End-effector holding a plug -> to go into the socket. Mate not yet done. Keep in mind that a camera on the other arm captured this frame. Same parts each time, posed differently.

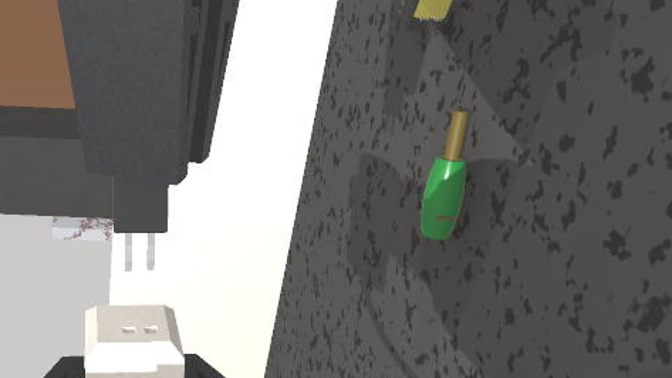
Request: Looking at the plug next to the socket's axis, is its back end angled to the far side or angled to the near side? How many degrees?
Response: 0°
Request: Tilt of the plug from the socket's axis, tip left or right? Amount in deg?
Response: 0°
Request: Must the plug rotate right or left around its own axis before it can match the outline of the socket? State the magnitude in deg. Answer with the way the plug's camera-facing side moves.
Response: 0°
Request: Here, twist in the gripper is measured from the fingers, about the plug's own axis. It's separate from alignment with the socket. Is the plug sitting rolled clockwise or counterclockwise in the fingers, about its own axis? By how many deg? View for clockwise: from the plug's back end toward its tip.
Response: Counterclockwise, 24°

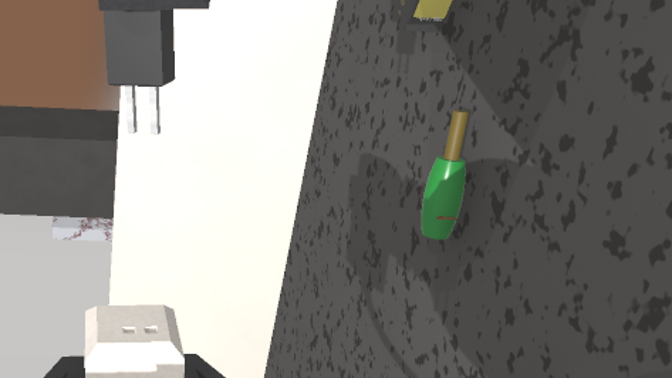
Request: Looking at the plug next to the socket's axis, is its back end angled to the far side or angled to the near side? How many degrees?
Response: 0°
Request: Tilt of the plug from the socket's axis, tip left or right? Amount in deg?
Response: Right, 3°
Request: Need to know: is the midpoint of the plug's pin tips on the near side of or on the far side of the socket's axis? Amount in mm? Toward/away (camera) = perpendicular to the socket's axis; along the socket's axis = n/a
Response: Near side, 4 mm
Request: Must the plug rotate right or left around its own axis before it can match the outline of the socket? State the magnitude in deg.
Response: Right, 27°

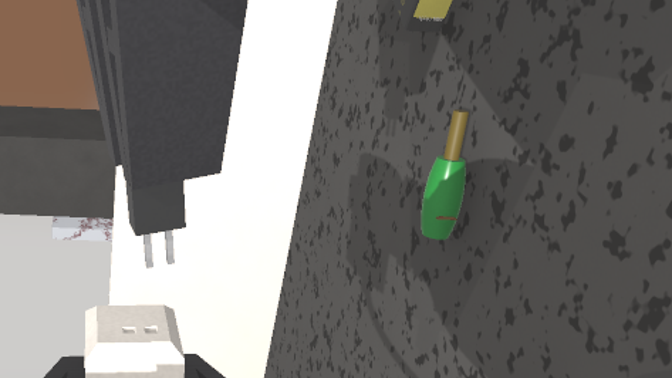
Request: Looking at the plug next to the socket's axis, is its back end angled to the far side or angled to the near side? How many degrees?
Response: Near side, 7°
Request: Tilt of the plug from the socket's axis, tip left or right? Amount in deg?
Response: Right, 4°
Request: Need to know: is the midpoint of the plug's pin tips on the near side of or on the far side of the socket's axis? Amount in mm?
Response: Far side, 4 mm
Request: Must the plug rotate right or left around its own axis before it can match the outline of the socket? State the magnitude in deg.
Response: Left, 9°
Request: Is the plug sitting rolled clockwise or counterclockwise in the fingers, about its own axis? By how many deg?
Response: Clockwise, 3°

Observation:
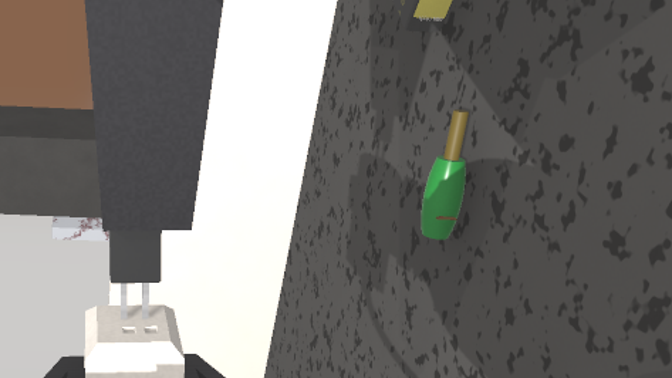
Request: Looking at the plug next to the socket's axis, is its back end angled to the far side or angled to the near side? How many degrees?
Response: Far side, 4°
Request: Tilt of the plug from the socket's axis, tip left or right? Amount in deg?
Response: 0°
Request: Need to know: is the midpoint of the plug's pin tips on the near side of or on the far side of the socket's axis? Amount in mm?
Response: Far side, 4 mm
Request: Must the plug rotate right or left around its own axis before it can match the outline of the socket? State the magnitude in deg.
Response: Left, 2°
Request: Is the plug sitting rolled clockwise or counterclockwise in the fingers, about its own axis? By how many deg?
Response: Counterclockwise, 2°

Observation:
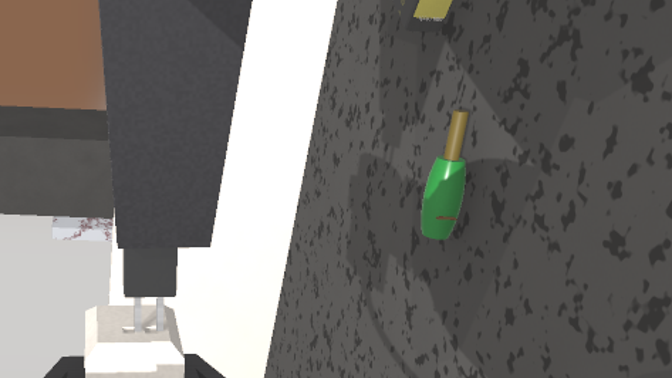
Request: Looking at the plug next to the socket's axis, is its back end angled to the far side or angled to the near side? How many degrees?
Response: Near side, 1°
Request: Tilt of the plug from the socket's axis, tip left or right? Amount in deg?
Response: 0°
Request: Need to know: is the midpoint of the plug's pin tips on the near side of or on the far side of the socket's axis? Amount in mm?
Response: 0 mm
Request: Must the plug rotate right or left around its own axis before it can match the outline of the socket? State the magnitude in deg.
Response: 0°
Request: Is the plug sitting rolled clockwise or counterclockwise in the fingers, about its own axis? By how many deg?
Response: 0°

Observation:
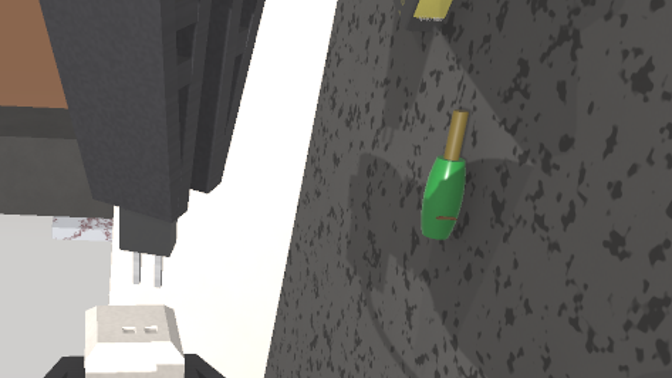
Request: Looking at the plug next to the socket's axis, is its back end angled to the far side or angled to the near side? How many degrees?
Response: Near side, 8°
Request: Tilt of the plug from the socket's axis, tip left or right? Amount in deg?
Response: 0°
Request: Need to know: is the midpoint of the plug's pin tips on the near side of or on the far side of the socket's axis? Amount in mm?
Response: Far side, 3 mm
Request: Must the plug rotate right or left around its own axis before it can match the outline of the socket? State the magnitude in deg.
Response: Right, 18°
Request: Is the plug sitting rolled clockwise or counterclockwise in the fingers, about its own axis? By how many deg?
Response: Counterclockwise, 17°

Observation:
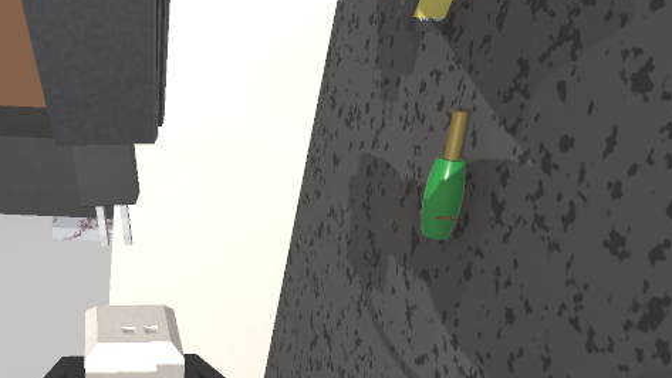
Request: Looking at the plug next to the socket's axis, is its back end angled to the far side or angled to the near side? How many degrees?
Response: Near side, 1°
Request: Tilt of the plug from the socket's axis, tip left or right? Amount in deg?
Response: Right, 7°
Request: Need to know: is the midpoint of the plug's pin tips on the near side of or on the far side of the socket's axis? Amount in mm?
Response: Near side, 3 mm
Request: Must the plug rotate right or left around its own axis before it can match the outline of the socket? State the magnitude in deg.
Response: Right, 11°
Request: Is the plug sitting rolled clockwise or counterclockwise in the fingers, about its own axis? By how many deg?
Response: 0°

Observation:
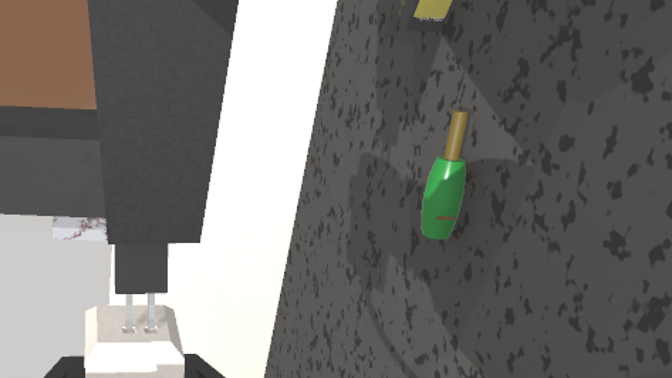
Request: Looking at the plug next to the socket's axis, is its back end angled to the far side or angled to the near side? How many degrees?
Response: 0°
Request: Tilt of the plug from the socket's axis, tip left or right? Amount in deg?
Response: 0°
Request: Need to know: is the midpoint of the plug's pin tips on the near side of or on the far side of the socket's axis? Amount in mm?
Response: 0 mm
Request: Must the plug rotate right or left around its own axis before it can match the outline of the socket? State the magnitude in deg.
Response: 0°
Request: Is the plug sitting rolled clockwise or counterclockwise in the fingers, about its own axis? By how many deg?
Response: 0°
